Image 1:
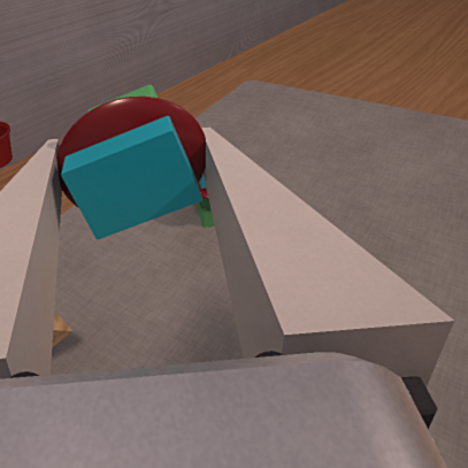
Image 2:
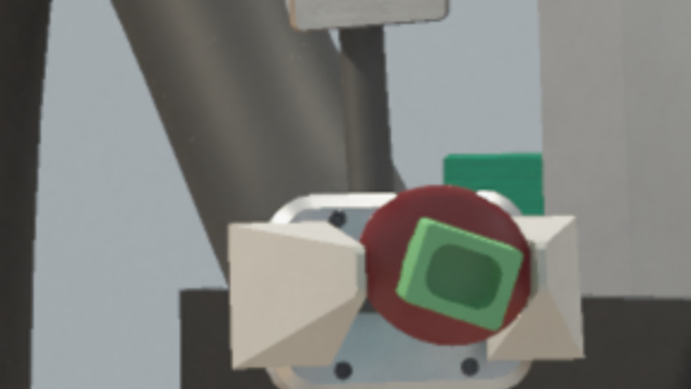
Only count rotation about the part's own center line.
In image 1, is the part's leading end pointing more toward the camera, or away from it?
Away

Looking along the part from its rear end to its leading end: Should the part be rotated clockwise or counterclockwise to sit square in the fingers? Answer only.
Clockwise

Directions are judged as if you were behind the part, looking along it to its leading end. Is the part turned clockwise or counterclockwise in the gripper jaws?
Counterclockwise

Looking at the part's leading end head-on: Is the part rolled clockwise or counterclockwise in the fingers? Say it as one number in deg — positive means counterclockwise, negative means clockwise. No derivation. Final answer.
-19

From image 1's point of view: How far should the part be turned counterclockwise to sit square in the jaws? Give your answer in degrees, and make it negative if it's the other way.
-19
